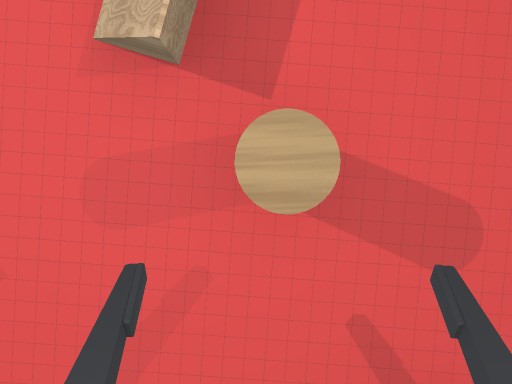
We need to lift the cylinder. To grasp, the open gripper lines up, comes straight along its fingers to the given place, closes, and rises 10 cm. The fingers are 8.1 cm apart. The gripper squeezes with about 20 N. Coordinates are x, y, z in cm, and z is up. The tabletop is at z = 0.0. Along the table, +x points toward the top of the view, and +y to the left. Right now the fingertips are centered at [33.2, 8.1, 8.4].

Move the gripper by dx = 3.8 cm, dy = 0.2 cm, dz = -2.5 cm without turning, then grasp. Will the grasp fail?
No
